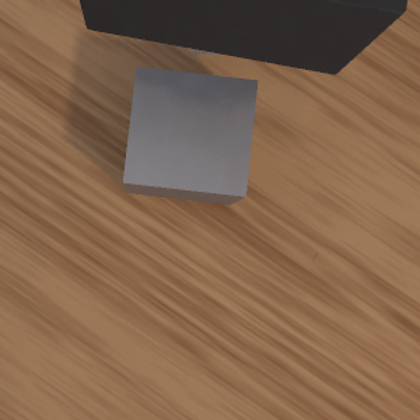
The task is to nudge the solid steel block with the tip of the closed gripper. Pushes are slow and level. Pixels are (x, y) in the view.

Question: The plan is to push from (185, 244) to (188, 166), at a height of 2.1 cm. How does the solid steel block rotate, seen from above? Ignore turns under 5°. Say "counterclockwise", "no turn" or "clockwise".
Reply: no turn
